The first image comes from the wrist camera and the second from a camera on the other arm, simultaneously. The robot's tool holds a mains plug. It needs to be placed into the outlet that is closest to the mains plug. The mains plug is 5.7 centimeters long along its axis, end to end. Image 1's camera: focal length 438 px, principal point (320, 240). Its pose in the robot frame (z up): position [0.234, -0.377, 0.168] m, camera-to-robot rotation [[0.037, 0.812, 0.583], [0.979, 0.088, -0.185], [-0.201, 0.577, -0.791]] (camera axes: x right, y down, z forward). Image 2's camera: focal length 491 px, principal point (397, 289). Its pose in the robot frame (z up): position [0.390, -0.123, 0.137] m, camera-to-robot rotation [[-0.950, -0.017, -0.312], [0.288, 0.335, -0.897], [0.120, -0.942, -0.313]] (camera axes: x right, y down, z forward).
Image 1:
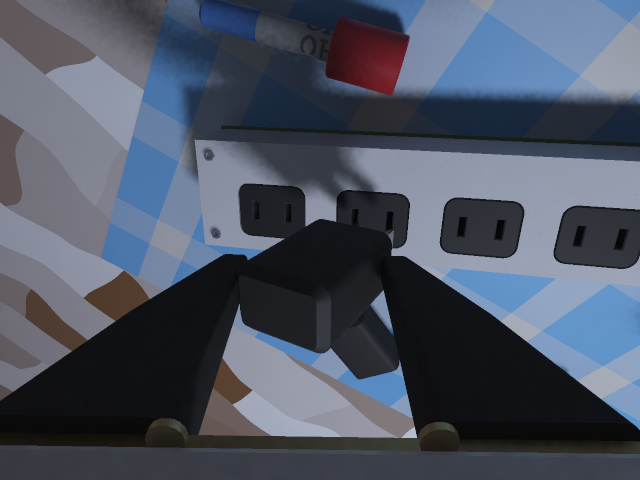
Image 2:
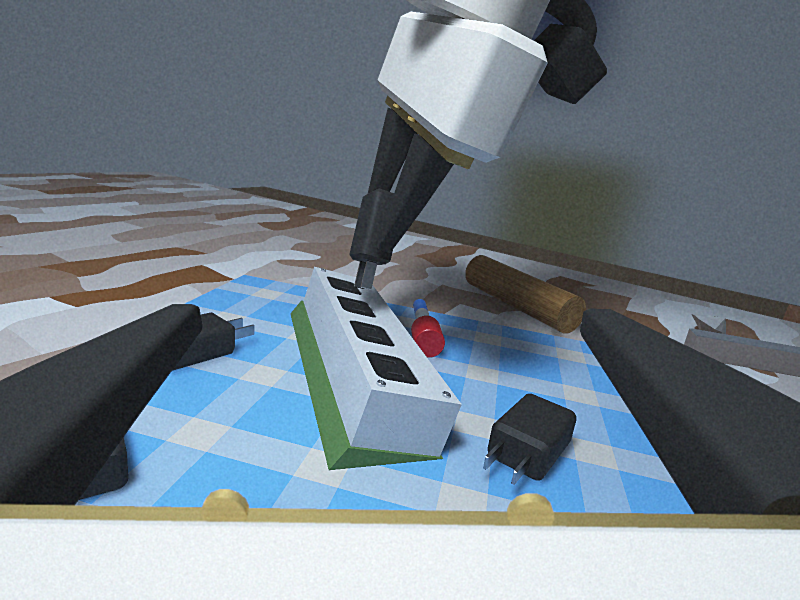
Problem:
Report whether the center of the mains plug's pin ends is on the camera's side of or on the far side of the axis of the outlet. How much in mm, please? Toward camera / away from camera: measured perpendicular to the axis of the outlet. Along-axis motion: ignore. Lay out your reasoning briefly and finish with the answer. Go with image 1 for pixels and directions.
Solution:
Image 1: tip at (374, 234), outlet at (371, 219)
Image 2: tip at (362, 288), outlet at (356, 306)
Let g be the gap along the axis, d the offset away from image 1's camera, and s the offset to the right in image 1
s ≈ 2.1 mm
In image 1 it looks 4.6 mm out along the axis: 0.35 g + 0.94 d - 0.02 s = 4.6
In image 2 it looks 11.1 mm out along the axis: 0.96 g - 0.04 d - 0.29 s = 11.1
Solving: g = 12.2 mm, d = 0.4 mm
=> 0.4 mm to the far side
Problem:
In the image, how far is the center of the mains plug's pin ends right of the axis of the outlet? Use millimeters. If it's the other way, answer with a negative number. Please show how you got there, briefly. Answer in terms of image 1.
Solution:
Tip at (374, 234), outlet at (371, 219)
Gap along the axis ≈ 12.3 mm
Pushed straight in, it lands at (377, 222)
Its miss has a component of 5.9 px right
Scale that way ≈ 2.75 px/mm
Offset = 5.9 / 2.75 = 2.1 mm
=> 2.1
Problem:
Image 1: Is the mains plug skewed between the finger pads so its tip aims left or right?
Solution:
right
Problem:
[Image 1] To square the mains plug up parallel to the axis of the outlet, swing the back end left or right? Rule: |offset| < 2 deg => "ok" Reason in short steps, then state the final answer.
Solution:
Tip at (374, 234)
50 mm back along its center line: (292, 299)
If it were straight, that would be at (354, 311)
The difference has a component of 64.0 px left
At about 4.1 px/mm, that's 64.0 / 4.1 = 15.6 mm
Its back end leans asin(15.6 / 50) = 18° that way, so its tip points right
=> right
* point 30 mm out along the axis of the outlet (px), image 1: (362, 252)
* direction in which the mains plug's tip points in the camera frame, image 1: [0.51, -0.33, 0.80]
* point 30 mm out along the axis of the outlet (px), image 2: (372, 259)
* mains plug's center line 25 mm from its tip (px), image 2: (371, 247)
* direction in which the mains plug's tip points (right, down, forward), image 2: [-0.22, 0.97, -0.06]
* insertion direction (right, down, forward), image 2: [-0.33, 0.91, 0.23]
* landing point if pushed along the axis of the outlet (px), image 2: (355, 307)
